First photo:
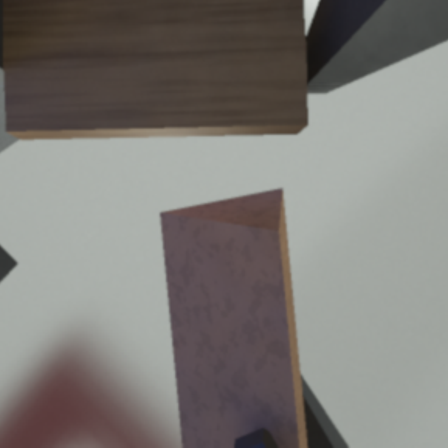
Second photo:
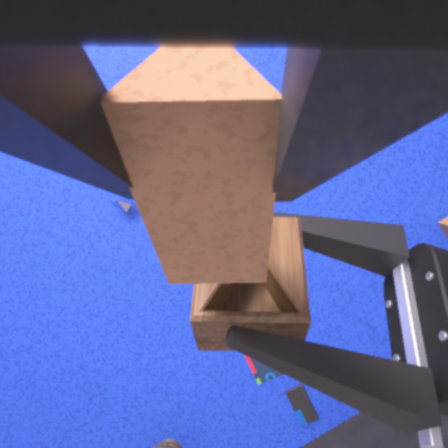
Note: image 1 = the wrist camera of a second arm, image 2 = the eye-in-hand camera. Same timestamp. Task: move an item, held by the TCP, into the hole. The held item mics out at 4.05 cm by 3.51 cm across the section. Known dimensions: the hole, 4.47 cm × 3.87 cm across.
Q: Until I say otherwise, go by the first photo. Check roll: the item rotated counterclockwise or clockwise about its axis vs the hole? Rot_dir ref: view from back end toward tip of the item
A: counterclockwise

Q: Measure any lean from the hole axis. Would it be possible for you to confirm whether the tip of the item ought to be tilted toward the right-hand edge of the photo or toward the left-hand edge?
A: It ought to be tilted toward the right-hand edge.

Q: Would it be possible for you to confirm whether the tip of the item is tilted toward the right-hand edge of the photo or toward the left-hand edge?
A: It is tilted toward the left-hand edge.

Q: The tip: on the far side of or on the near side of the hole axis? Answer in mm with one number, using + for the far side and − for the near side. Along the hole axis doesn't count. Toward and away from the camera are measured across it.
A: 14.5
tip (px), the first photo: (239, 208)
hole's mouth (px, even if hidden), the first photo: (230, 122)
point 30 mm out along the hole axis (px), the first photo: (234, 241)
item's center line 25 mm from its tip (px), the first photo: (248, 296)
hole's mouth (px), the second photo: (250, 285)
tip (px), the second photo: (218, 257)
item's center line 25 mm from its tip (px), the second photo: (214, 227)
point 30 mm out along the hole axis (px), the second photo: (251, 252)
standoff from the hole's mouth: 25.8 mm
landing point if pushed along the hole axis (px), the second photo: (220, 285)
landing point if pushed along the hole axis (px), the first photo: (236, 116)

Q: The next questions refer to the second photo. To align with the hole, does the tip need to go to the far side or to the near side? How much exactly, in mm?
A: near side, 0.6 mm

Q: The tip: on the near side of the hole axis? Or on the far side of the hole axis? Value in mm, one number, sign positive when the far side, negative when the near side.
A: 0.6
